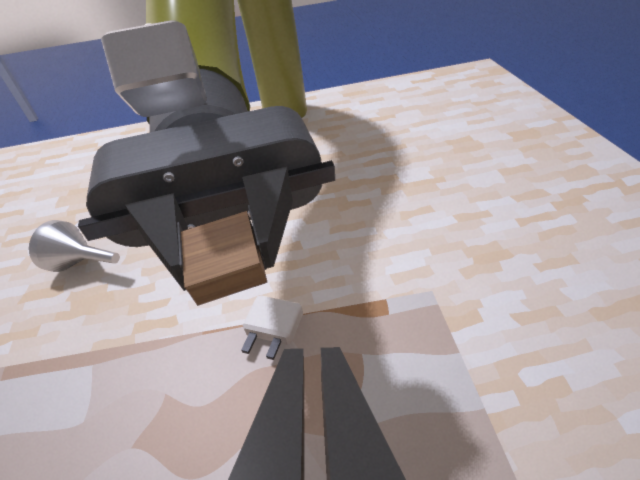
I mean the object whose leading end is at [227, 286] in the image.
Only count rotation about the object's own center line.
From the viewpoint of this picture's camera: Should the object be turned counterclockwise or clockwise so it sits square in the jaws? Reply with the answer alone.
clockwise
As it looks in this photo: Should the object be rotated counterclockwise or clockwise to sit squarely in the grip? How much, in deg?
4.9° clockwise
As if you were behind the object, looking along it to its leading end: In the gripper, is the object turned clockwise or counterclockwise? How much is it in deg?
4.9° clockwise
